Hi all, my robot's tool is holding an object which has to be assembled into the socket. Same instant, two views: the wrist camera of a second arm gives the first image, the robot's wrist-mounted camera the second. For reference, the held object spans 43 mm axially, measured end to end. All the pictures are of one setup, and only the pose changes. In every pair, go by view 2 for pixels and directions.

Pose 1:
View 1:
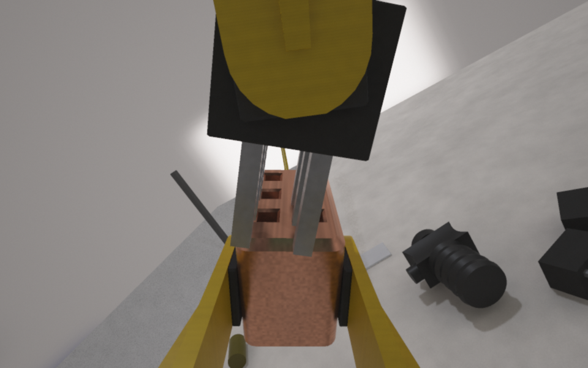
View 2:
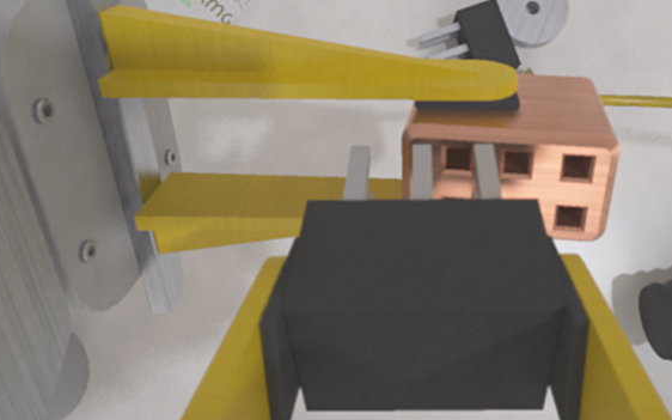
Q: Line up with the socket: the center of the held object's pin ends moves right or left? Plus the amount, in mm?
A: right, 19.1 mm
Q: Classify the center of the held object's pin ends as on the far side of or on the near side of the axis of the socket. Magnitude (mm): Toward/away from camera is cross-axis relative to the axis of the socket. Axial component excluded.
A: near side, 3.1 mm
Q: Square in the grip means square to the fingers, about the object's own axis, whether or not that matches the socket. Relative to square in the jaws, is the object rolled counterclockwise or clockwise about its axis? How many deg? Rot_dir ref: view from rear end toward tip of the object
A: 0°
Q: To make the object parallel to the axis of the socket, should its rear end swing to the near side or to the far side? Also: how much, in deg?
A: near side, 9°
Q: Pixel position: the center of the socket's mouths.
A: x=514, y=190
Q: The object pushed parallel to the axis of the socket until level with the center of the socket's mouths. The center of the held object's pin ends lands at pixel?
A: x=423, y=168

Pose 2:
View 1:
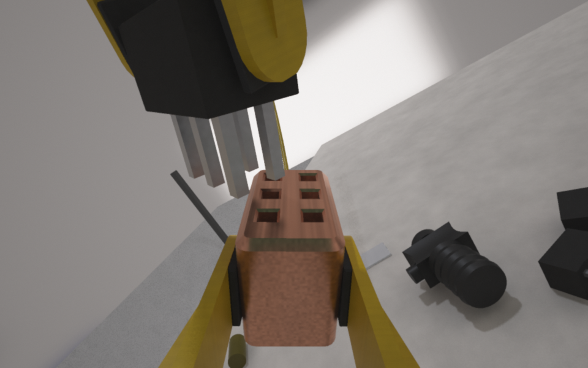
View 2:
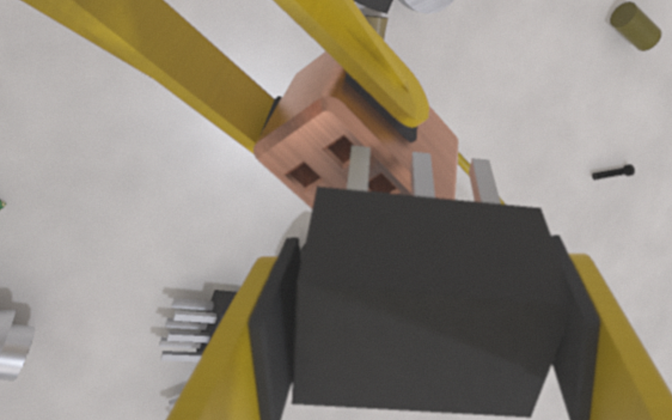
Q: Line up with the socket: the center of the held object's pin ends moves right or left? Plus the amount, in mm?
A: left, 11.0 mm
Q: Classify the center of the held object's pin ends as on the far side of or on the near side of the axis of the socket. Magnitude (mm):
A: near side, 12.1 mm
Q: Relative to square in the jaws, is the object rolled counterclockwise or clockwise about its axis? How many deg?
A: clockwise, 9°
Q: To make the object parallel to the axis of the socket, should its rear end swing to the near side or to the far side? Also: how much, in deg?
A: far side, 6°
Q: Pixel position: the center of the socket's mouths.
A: x=360, y=200
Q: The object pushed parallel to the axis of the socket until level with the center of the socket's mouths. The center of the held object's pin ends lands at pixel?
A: x=418, y=169

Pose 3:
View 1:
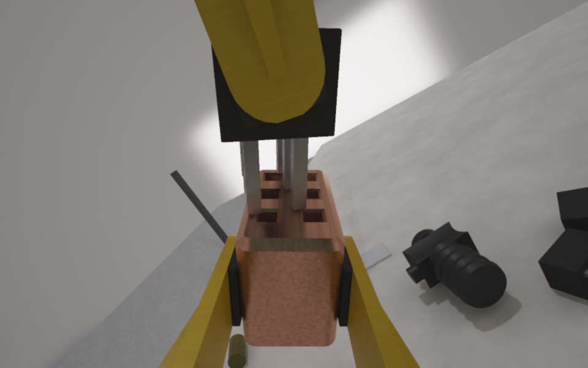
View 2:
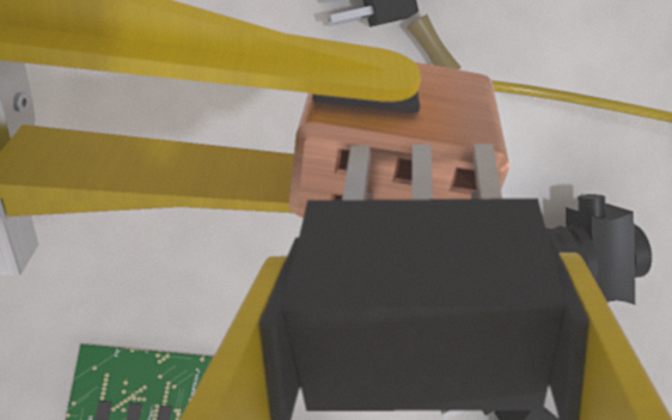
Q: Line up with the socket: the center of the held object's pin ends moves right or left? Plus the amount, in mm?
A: left, 3.4 mm
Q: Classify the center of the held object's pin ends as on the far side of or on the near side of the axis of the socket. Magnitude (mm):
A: near side, 5.6 mm
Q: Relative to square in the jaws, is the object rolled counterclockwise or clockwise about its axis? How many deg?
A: 0°
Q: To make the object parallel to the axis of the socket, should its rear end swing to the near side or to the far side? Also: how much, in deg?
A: 0°
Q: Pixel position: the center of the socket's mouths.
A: x=405, y=194
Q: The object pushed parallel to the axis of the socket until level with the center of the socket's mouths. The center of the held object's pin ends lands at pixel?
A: x=422, y=173

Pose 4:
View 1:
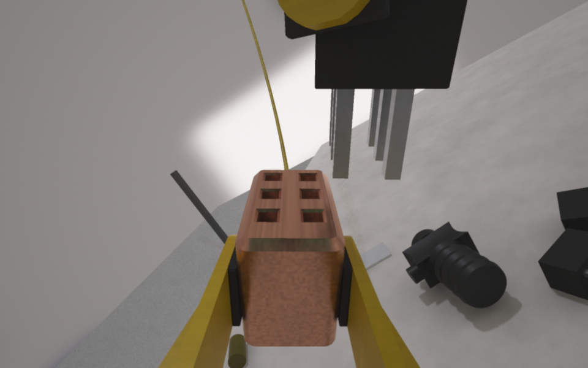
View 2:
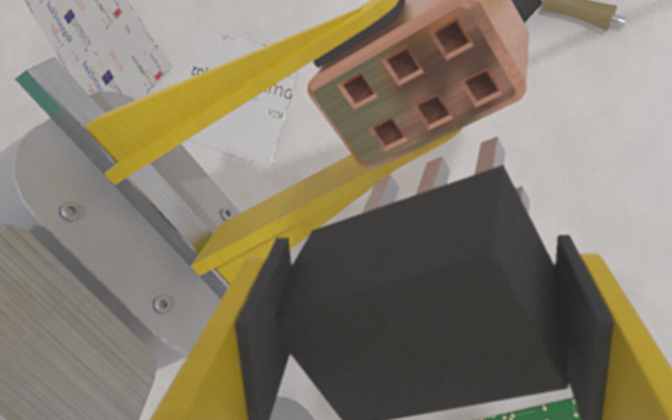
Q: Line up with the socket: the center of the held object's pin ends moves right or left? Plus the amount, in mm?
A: left, 13.2 mm
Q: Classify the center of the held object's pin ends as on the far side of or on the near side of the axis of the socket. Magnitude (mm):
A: far side, 13.5 mm
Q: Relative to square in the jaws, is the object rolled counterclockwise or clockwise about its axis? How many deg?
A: counterclockwise, 27°
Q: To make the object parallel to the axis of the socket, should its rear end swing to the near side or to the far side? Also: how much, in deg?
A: far side, 1°
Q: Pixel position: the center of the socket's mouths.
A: x=417, y=89
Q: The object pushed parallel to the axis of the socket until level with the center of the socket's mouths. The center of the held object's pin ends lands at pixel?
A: x=458, y=160

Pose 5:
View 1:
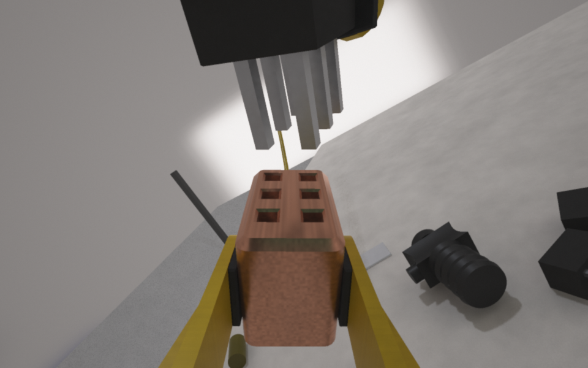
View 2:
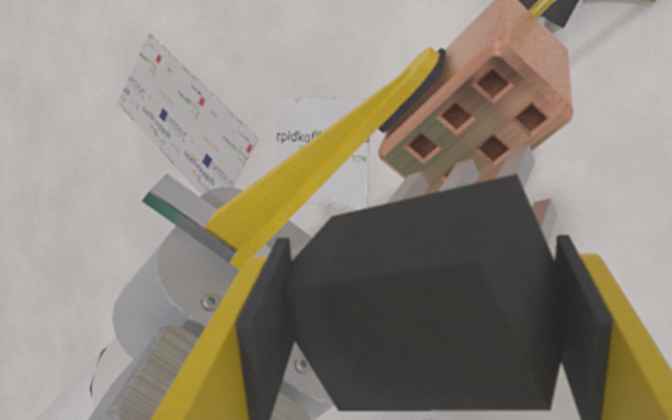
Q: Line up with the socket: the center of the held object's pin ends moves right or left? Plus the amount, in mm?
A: left, 3.3 mm
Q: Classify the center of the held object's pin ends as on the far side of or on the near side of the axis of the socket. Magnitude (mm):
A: far side, 1.5 mm
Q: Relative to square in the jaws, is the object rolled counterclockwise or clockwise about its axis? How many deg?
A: counterclockwise, 26°
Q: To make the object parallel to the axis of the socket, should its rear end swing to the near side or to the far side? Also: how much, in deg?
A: far side, 3°
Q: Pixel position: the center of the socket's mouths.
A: x=474, y=134
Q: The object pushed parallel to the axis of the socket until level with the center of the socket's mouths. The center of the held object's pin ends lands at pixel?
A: x=487, y=142

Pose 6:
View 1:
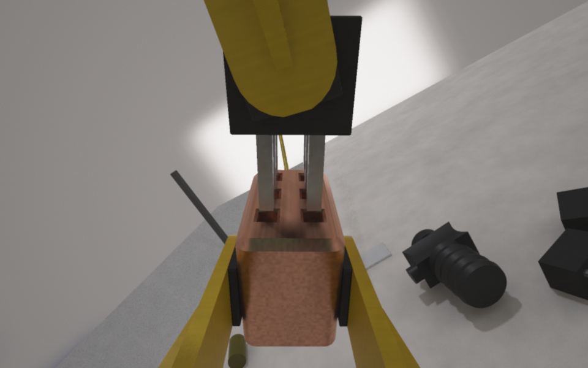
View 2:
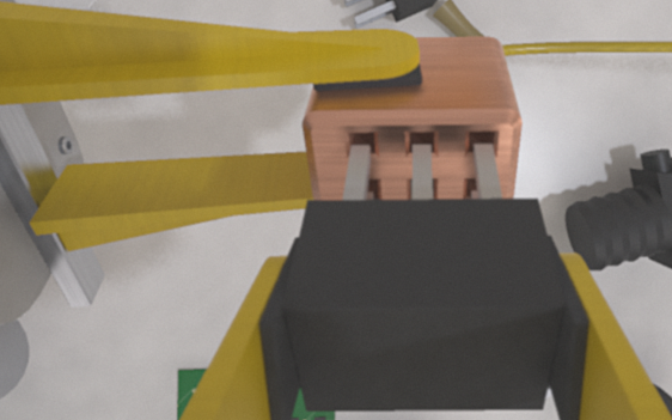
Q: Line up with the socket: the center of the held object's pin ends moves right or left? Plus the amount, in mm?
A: 0.0 mm
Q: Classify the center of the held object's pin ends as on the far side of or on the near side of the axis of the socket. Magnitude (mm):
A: 0.0 mm
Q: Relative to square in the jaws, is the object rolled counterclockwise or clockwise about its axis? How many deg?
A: 0°
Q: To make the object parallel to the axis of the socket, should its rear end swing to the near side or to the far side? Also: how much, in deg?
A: 0°
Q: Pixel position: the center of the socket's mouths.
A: x=422, y=168
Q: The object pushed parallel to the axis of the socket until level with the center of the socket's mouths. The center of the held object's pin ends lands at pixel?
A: x=422, y=168
